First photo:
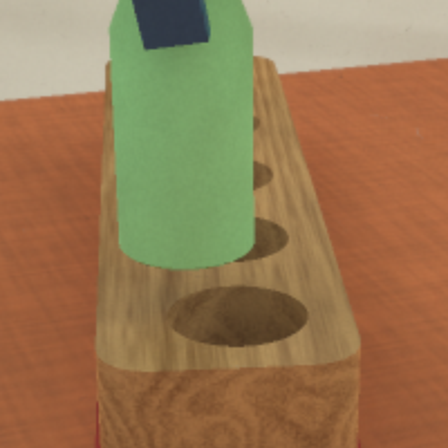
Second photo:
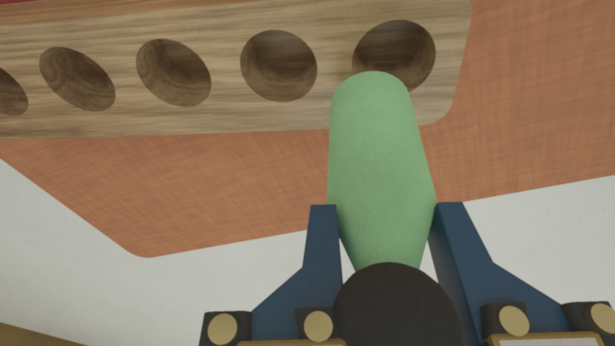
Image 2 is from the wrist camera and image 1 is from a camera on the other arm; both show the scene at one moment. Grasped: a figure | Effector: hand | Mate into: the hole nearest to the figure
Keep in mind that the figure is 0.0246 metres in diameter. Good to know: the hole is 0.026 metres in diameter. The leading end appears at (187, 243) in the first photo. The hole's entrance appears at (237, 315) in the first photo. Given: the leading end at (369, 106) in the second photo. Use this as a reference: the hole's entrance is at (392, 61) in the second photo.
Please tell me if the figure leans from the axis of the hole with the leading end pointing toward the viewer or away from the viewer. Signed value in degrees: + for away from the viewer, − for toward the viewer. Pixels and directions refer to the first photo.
1
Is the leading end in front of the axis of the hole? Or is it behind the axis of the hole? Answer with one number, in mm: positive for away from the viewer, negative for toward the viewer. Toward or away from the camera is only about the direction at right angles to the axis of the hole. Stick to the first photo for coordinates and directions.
7
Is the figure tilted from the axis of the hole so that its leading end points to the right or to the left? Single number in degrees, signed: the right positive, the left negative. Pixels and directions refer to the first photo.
0
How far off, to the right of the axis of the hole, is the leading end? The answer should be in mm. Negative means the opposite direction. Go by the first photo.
-9
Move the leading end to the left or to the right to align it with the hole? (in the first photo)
right
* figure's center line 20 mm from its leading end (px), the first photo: (184, 140)
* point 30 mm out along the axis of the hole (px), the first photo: (236, 161)
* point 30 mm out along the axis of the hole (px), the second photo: (404, 116)
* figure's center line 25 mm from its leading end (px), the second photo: (375, 160)
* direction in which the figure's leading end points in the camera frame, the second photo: [0.07, -0.71, 0.70]
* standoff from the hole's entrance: 11 mm
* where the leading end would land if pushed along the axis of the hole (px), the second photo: (367, 87)
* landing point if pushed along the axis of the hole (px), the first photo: (188, 299)
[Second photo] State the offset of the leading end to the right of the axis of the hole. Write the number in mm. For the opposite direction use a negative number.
-9
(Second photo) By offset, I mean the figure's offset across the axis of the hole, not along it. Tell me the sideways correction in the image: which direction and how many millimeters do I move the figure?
Right, 9 mm
